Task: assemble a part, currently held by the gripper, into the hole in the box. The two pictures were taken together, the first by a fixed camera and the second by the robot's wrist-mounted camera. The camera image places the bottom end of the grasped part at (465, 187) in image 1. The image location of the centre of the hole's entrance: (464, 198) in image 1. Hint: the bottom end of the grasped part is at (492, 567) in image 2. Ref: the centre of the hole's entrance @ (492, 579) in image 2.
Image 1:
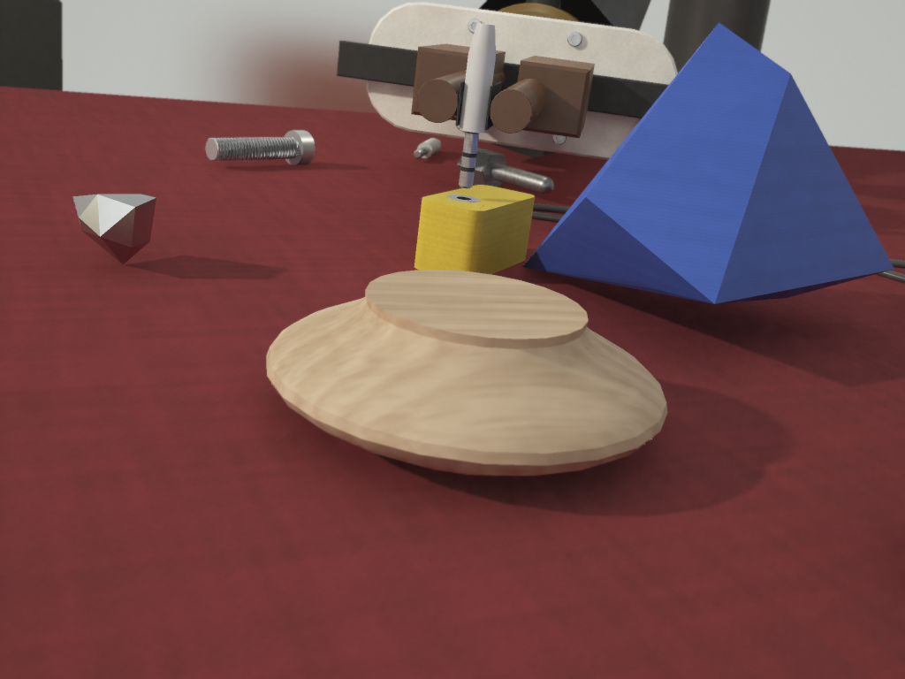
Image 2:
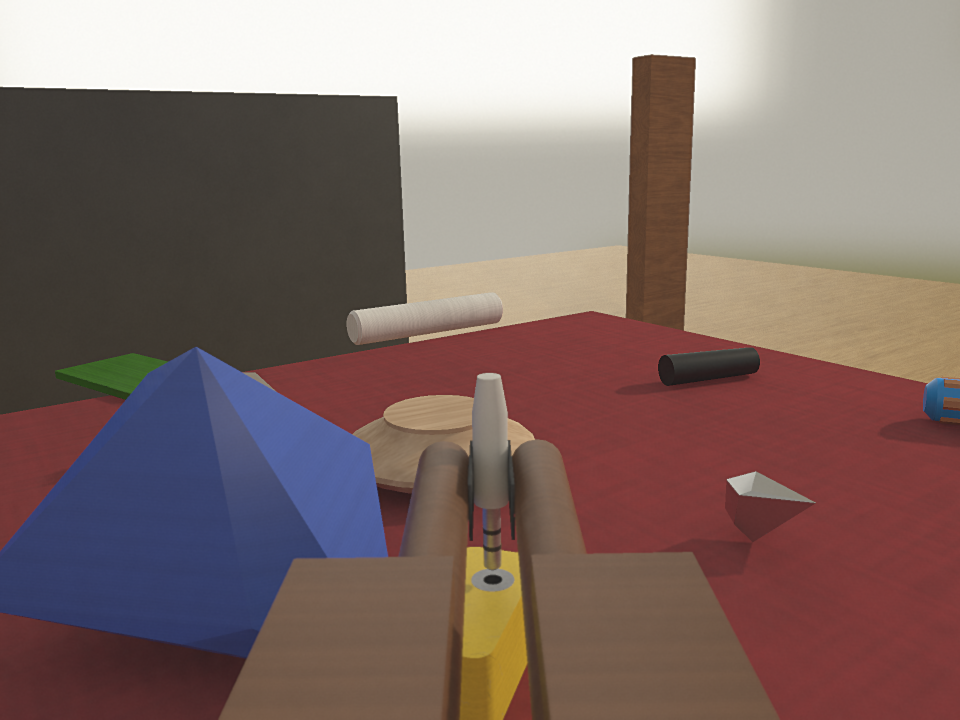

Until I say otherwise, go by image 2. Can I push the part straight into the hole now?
Yes. It's lined up and straight, so guide it straight in.
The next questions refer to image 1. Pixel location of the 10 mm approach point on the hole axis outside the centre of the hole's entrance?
(469, 158)
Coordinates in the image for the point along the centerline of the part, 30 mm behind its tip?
(481, 63)
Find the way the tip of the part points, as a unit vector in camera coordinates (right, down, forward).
[-0.12, 0.94, 0.31]
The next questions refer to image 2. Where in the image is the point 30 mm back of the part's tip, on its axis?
(489, 422)
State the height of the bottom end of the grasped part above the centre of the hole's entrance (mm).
3 mm
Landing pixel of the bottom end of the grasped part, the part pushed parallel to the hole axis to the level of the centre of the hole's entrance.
(492, 579)
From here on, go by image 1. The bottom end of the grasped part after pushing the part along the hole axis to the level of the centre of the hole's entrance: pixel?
(463, 198)
